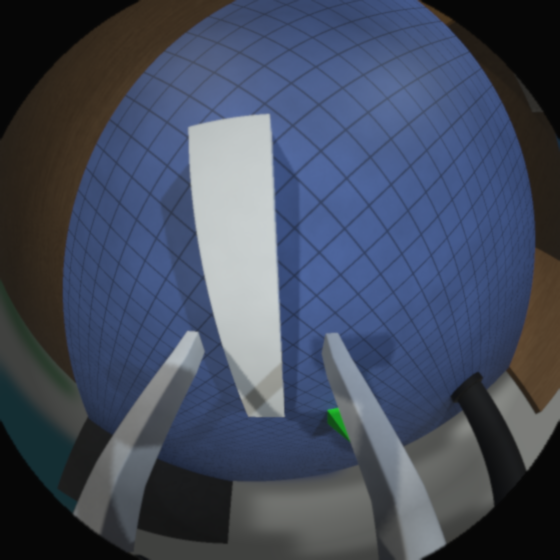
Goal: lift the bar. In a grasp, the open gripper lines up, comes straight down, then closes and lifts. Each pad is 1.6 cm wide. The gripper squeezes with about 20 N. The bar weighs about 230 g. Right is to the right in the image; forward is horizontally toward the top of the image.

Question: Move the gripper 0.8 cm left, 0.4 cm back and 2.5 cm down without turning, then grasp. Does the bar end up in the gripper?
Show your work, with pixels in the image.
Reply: Open fingertips: (203, 321) and (304, 322)
Their height above the table: 1.5 cm
Way in: clear.
The fingers overlap it by 1.6 cm from their tips.
Width at the pads: 3.7 cm
Once gripped, the pads press on it head-on.
Weight: about 230 g
Center of mass: (252, 321), 0.2 cm horizontally from the middle of where it's gripped
The pads can hold that.
Answer: Yes.
